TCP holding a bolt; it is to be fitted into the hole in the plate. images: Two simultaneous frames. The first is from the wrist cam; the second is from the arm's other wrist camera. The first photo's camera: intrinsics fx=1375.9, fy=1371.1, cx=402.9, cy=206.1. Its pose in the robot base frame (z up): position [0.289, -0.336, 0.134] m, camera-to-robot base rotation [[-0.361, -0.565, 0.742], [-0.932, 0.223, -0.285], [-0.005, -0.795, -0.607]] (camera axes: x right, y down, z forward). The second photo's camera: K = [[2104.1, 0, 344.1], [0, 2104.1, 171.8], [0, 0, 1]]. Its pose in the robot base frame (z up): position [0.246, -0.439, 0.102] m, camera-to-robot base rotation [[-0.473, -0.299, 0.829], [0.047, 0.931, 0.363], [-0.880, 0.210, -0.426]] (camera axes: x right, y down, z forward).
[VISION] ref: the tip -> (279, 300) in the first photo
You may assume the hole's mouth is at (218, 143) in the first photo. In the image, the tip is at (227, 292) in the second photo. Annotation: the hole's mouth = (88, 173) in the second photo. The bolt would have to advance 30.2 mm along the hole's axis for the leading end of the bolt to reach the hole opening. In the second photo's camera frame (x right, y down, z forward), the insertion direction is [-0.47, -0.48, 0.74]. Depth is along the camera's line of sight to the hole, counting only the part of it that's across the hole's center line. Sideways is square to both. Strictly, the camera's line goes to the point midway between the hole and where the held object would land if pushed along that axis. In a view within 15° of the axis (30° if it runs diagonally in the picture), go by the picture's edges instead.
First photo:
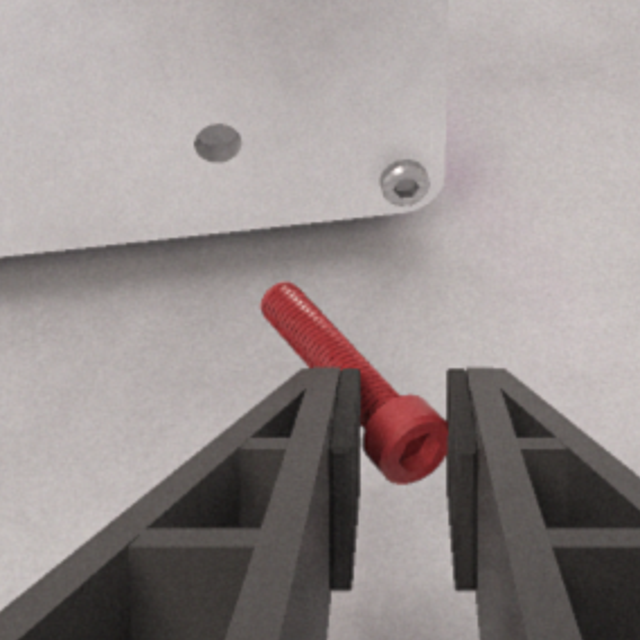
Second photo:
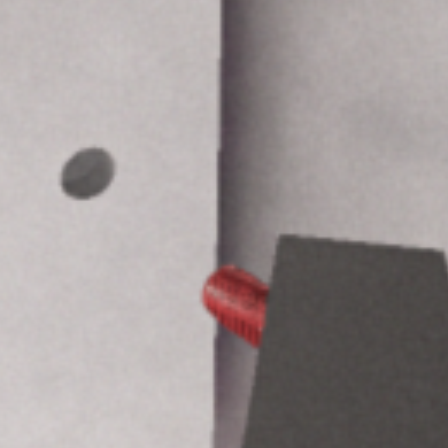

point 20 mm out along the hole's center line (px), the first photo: (229, 242)
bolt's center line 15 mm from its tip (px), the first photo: (345, 372)
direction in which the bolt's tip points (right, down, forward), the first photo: [-0.51, -0.43, 0.75]
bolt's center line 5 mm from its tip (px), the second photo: (246, 305)
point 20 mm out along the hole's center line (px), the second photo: (171, 278)
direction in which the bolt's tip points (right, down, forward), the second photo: [-0.36, -0.16, 0.92]
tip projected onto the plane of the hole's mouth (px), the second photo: (93, 131)
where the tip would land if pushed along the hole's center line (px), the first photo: (255, 144)
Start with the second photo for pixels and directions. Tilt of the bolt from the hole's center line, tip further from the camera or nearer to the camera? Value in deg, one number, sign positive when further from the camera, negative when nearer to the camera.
+21
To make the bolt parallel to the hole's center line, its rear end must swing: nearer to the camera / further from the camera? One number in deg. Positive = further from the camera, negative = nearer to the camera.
+21
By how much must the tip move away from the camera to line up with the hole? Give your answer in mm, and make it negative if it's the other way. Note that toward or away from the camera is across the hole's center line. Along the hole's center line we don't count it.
+3.6
